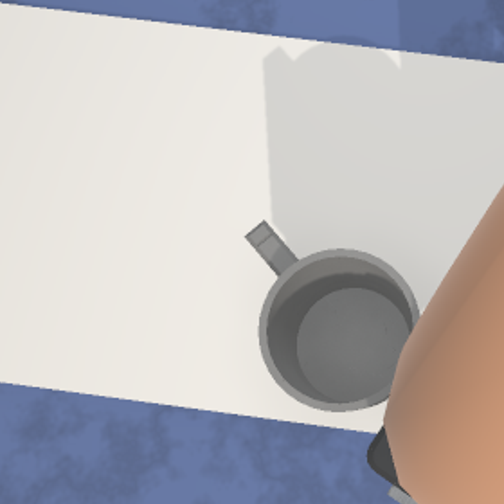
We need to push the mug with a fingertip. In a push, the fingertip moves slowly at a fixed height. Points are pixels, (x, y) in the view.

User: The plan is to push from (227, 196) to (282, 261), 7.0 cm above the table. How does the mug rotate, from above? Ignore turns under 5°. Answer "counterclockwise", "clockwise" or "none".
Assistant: none
